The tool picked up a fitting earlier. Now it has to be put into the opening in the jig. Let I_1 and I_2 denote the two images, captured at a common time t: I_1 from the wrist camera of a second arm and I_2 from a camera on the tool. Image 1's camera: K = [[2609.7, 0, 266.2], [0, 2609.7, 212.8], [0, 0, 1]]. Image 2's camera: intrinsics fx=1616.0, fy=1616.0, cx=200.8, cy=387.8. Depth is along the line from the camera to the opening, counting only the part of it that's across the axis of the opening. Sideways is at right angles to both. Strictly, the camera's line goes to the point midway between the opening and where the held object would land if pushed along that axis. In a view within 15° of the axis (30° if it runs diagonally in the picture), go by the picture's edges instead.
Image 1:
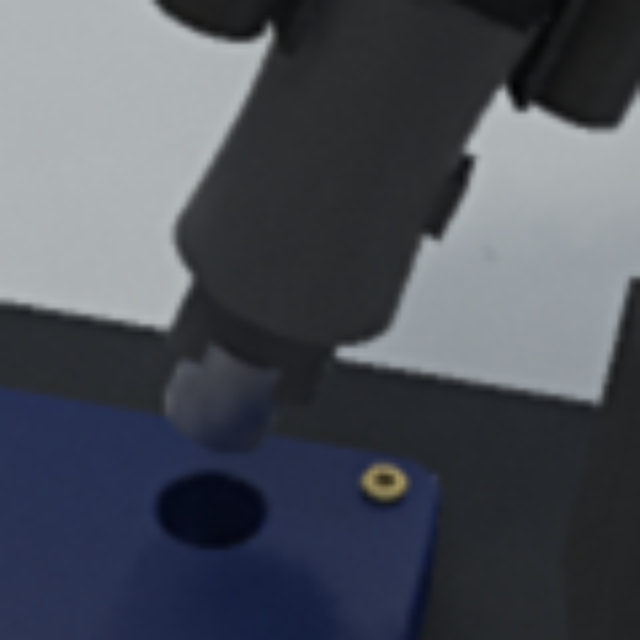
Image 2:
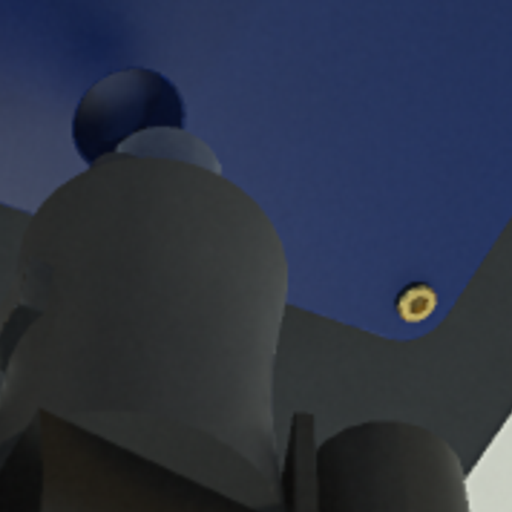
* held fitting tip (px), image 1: (214, 419)
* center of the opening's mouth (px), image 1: (211, 508)
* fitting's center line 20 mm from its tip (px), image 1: (294, 250)
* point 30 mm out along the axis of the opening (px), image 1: (219, 260)
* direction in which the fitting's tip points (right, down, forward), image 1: [-0.37, 0.79, 0.49]
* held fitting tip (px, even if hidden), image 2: (164, 177)
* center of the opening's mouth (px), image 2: (129, 123)
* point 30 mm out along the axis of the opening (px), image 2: (231, 284)
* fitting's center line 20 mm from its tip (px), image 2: (150, 293)
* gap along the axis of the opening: 11.4 mm
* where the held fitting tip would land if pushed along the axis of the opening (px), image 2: (129, 122)
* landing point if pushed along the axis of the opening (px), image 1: (211, 509)
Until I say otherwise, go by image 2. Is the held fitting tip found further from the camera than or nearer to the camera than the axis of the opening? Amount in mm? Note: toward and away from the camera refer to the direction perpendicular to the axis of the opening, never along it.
0.1 mm nearer
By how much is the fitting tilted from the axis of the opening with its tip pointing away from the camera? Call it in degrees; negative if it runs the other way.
11
